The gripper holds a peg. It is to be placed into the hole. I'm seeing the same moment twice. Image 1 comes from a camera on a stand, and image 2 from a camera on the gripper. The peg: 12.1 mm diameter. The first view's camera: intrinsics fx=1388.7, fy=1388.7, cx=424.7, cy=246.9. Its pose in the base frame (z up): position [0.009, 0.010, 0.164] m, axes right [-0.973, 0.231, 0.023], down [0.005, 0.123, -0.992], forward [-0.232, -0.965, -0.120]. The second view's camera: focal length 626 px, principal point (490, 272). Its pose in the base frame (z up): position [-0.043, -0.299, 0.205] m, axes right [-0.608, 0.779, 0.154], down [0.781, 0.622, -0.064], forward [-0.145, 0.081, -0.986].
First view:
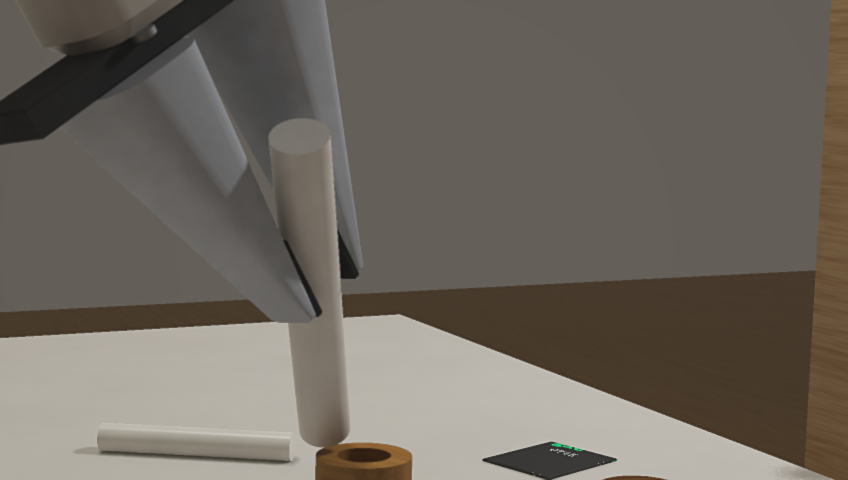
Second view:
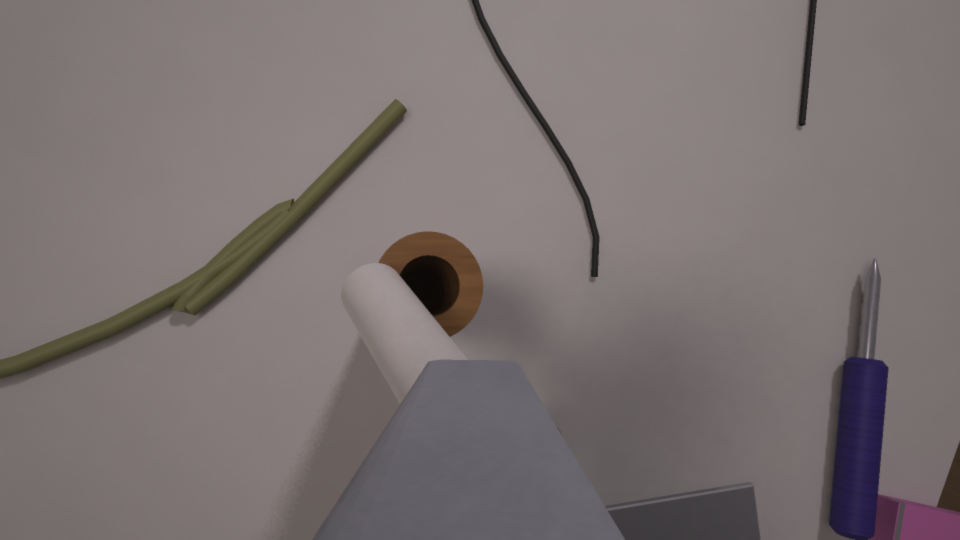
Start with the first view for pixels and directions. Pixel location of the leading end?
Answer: (324, 428)
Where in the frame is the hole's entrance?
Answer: (364, 455)
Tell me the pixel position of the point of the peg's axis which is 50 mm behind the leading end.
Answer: (310, 267)
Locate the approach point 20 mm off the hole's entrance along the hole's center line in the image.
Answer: (365, 370)
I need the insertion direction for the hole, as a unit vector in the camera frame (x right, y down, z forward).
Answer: [-0.02, 0.99, 0.12]
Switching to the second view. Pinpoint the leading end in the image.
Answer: (372, 291)
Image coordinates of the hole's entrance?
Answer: (428, 286)
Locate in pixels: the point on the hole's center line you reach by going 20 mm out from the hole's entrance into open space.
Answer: (435, 281)
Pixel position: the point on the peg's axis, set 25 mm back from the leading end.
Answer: (417, 357)
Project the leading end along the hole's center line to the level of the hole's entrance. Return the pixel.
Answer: (373, 292)
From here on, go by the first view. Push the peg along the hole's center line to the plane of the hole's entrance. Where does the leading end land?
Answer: (324, 447)
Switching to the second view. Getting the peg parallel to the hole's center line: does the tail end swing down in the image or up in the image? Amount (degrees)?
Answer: Up, 27°
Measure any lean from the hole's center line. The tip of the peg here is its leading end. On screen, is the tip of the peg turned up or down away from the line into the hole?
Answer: up
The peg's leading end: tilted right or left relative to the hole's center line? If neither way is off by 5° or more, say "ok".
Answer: Left
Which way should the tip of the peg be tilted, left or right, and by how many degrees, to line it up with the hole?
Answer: Right, 19 degrees
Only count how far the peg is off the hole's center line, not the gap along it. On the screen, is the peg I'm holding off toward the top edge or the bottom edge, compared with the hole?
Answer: bottom
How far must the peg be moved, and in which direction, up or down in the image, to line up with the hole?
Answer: 1.4 mm up
